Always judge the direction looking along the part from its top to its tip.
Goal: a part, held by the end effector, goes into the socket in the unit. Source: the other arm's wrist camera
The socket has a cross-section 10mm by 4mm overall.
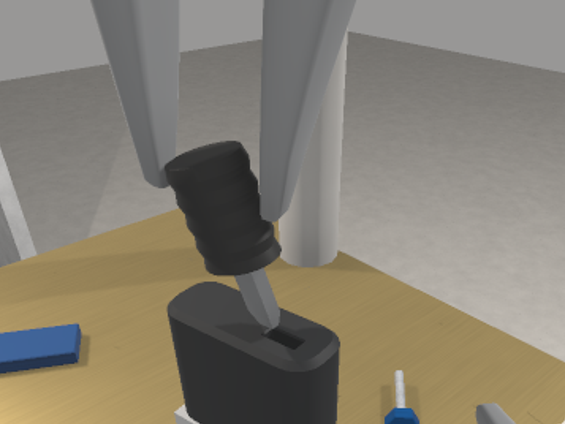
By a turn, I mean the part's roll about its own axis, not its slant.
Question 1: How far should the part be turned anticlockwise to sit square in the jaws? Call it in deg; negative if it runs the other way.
+28
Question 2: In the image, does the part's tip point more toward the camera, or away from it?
away
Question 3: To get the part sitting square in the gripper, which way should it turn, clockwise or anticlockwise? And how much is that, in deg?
anticlockwise, 28°
